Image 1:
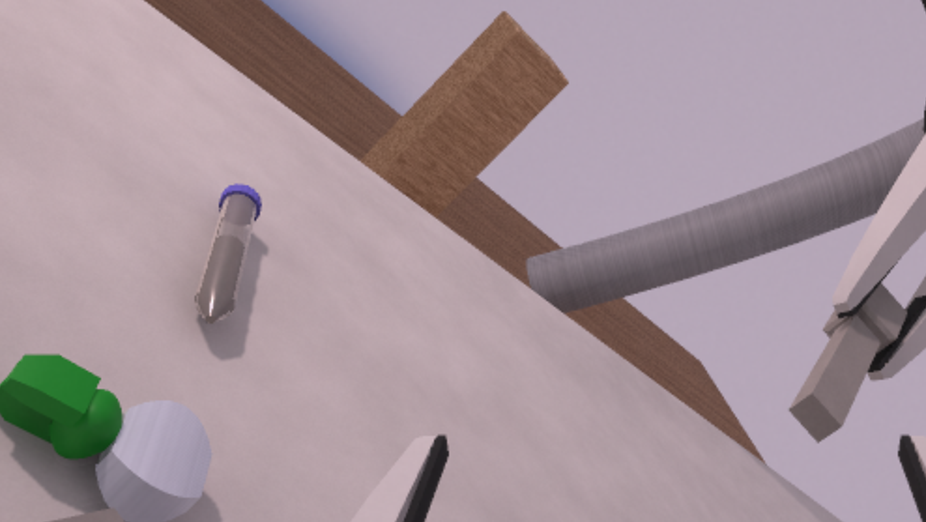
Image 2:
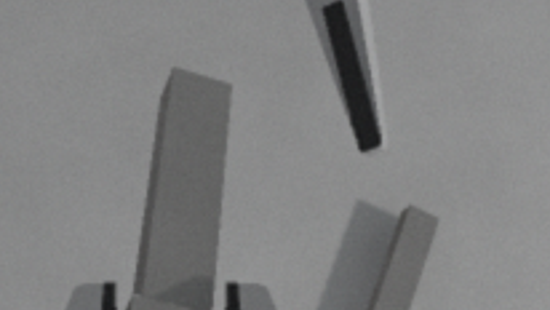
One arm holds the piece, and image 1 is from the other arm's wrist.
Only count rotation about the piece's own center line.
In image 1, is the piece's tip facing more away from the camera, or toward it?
Toward
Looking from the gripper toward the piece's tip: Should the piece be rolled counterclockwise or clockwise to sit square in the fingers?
Counterclockwise
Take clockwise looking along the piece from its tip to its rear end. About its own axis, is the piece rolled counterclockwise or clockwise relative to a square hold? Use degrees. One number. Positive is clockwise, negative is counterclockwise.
-17.4
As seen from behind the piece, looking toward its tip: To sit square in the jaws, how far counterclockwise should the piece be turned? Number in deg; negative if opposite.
17.4
